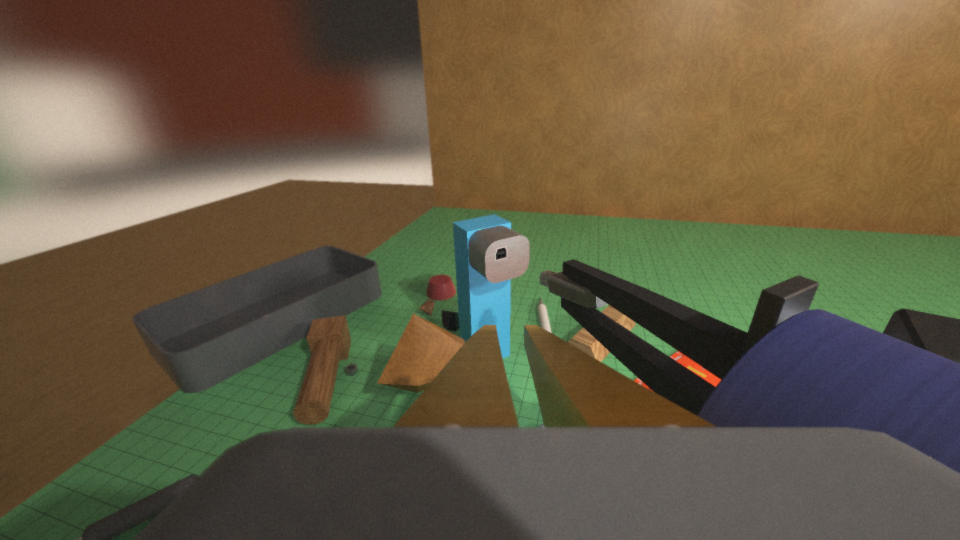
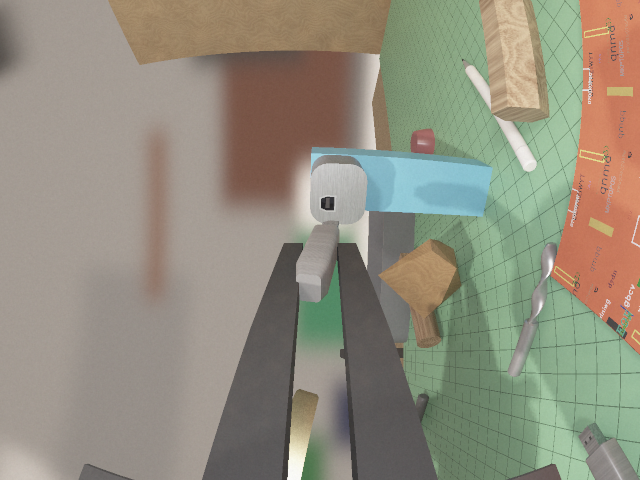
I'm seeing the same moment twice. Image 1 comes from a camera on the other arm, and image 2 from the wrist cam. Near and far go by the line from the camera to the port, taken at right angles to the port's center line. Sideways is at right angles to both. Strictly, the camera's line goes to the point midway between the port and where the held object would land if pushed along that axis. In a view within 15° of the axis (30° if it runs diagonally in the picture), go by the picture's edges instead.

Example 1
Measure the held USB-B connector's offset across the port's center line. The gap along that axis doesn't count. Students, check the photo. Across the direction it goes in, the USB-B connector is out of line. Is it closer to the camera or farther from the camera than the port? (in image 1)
Farther
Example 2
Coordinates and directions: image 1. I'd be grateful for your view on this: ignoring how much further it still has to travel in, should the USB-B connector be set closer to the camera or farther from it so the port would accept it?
closer
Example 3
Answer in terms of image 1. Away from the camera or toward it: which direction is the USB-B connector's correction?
Toward the camera.
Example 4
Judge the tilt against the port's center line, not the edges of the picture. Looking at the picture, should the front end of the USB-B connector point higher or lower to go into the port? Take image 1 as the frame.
higher
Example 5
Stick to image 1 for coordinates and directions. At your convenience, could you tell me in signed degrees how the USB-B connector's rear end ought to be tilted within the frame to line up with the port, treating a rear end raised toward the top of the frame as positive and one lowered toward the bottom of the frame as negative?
-7.9°
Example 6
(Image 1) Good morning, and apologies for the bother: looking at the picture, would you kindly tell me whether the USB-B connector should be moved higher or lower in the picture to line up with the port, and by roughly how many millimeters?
Lower, by 2.4 mm
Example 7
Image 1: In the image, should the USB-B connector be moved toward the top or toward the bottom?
Bottom
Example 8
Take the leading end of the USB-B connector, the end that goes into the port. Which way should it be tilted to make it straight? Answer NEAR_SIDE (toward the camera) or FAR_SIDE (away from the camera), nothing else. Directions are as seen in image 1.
NEAR_SIDE
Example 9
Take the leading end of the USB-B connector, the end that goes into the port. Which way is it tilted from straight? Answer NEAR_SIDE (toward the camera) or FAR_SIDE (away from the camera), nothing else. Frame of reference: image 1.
FAR_SIDE
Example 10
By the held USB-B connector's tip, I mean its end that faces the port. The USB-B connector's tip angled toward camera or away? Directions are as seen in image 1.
away
